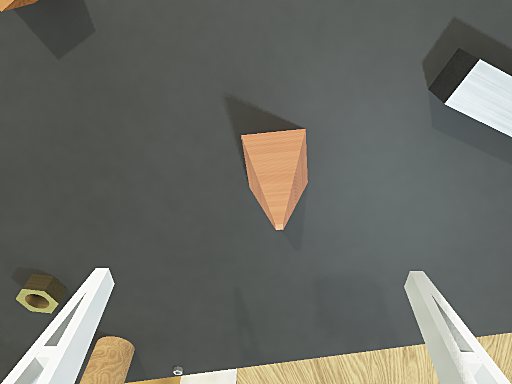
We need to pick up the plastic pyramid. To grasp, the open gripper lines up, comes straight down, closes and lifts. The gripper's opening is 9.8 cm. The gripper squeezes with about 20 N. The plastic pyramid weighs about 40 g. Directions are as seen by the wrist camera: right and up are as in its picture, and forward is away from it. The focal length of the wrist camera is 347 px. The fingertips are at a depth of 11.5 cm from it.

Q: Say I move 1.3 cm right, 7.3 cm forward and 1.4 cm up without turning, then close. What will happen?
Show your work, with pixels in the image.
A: Open fingertips: (191, 218) and (372, 219)
Their height above the table: 6.2 cm
Way in: clear.
The fingers overlap it by 0.7 cm from their tips.
Width at the pads: 0.7 cm
Once gripped, the pads press on it about 15° from head-on.
Weight: about 40 g
Center of mass: (276, 175), 0.0 cm horizontally from the middle of where it's gripped
The pads can hold that.
Answer: It's held firmly, and lifts cleanly.
